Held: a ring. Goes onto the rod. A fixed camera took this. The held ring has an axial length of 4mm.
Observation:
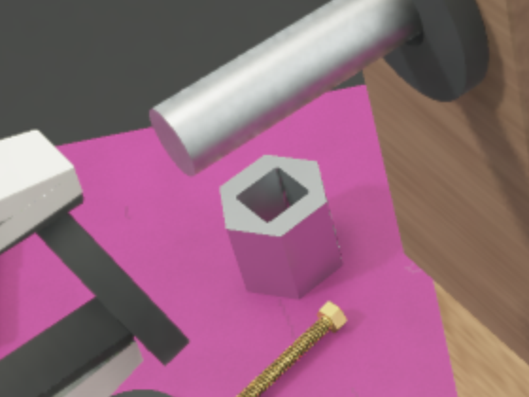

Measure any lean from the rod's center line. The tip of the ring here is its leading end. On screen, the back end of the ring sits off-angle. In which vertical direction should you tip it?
Up
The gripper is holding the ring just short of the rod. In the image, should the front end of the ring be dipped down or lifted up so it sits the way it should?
down
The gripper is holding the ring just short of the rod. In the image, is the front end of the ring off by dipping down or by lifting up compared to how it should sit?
up
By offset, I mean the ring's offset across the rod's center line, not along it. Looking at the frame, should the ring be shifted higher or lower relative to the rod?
Higher
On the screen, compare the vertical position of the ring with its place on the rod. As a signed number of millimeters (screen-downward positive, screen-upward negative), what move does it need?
-7 mm
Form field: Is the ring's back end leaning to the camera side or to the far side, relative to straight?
The back end leans 9° to the far side.
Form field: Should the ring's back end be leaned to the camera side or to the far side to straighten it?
The back end should be leaned 9° to the camera side.
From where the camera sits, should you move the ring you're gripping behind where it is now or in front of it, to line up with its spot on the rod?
In front
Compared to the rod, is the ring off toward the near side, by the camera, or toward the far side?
Toward the far side, 7 mm.
